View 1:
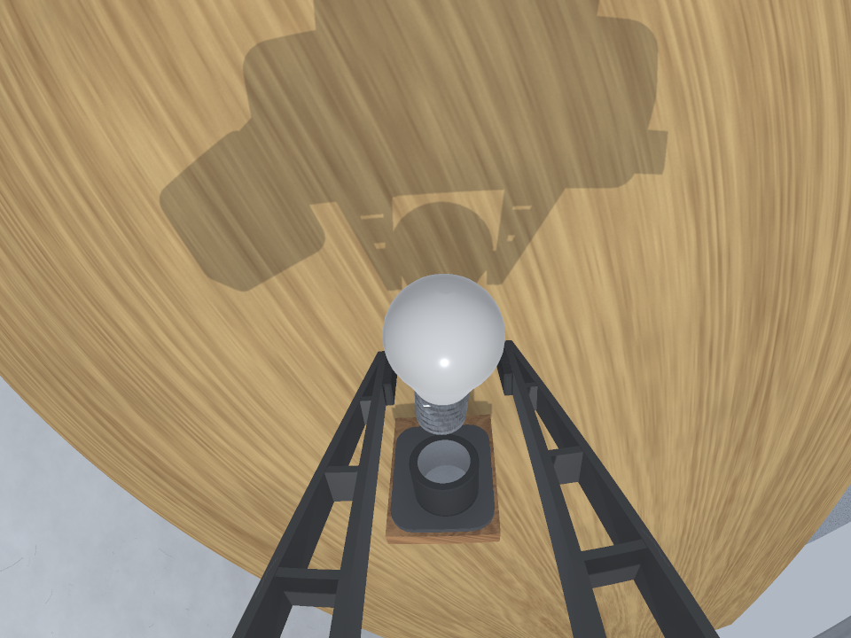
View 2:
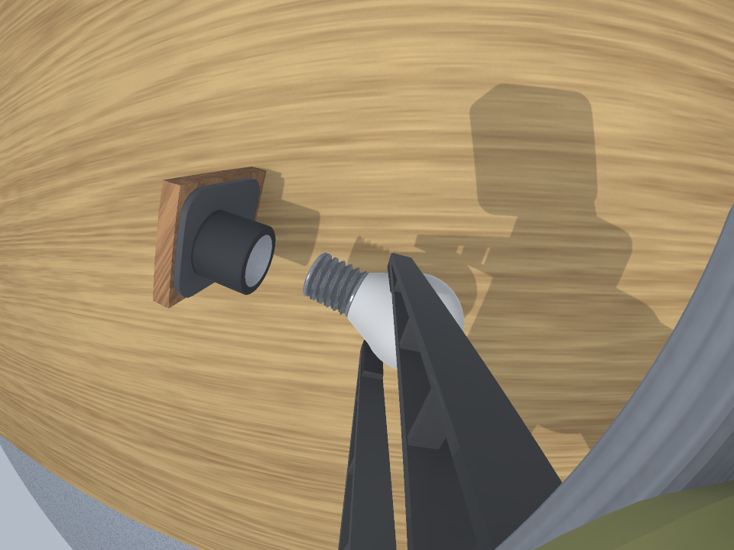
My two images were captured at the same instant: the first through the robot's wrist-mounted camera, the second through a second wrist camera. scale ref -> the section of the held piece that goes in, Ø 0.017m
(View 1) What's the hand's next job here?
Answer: Tilt the held piece's back end 4° left and 5° to the far side, pivoting on its leading end. Shift the held piece 6.1 mm to the near side. Then guide it straight in.
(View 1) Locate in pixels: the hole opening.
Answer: (443, 460)
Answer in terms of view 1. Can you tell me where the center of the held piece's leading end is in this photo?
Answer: (440, 414)
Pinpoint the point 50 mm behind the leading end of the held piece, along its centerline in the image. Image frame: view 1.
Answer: (445, 297)
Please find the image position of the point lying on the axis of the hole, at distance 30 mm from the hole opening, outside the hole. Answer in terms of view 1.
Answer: (438, 405)
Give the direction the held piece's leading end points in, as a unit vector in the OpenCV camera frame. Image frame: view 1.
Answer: [0.01, 0.73, 0.68]
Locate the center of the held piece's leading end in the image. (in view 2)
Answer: (314, 273)
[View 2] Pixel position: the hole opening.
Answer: (259, 261)
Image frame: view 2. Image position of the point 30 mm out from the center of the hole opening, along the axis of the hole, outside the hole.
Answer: (341, 291)
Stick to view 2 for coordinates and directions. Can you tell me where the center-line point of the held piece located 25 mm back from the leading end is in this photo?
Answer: (381, 306)
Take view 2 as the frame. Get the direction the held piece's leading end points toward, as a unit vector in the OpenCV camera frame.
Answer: [-0.89, -0.43, 0.15]
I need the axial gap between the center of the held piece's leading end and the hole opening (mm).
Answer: 18.3 mm
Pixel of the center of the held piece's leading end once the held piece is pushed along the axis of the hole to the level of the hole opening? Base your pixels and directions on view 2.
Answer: (267, 256)
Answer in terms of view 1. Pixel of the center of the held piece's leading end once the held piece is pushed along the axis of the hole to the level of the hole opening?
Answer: (443, 446)
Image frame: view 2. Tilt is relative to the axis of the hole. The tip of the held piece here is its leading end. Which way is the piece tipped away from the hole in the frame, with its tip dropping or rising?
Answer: rising
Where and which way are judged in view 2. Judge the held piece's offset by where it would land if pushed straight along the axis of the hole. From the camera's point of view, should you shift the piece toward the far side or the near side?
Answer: The near side
